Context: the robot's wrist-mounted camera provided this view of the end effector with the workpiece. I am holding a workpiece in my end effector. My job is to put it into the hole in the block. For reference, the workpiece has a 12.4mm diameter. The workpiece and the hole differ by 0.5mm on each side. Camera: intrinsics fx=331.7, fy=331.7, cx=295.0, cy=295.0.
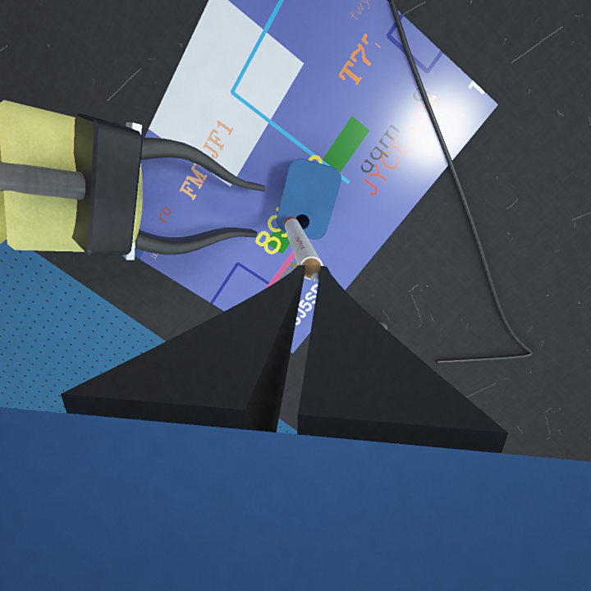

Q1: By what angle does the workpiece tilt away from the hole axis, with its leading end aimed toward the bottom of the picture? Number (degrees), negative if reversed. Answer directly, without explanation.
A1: 0

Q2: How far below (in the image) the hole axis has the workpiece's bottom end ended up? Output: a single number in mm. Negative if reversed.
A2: -0.8

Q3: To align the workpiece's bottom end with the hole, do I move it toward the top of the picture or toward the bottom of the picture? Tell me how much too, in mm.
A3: 0.8 mm down

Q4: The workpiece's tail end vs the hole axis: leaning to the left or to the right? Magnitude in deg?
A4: 7° right

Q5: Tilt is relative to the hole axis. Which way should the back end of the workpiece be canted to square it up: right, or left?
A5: It should be canted left.
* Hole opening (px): (302, 221)
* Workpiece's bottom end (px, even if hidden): (290, 223)
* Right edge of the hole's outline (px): (309, 222)
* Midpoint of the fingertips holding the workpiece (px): (312, 269)
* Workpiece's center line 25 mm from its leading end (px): (293, 228)
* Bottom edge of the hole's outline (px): (302, 229)
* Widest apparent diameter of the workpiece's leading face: 12 px
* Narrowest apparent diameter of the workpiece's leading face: 12 px

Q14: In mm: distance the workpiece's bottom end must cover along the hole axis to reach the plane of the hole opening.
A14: Can't tell exactly when looking along the axis: probably 0 to 19 mm. A side view would help.
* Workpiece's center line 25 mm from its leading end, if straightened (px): (289, 228)
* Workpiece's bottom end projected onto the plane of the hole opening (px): (291, 221)
